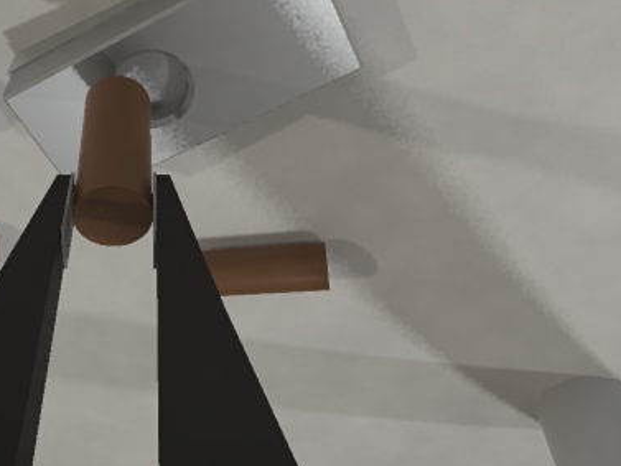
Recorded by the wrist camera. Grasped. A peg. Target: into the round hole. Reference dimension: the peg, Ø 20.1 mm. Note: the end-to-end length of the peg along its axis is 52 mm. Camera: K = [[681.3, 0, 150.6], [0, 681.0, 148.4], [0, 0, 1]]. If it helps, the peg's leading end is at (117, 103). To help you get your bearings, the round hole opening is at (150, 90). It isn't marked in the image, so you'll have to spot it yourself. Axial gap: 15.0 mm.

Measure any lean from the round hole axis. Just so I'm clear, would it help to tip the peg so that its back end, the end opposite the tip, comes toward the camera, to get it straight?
Yes
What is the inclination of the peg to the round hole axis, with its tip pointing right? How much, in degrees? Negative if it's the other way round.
-1
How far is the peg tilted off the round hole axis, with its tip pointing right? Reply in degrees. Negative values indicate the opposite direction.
-1
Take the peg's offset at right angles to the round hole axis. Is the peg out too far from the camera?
No
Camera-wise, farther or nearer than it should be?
Nearer
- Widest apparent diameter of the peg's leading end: 65 px
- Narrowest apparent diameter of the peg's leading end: 54 px
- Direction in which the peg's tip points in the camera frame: [-0.02, -0.59, 0.80]
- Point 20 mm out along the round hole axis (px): (150, 119)
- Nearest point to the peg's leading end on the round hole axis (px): (150, 111)
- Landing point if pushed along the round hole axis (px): (119, 82)
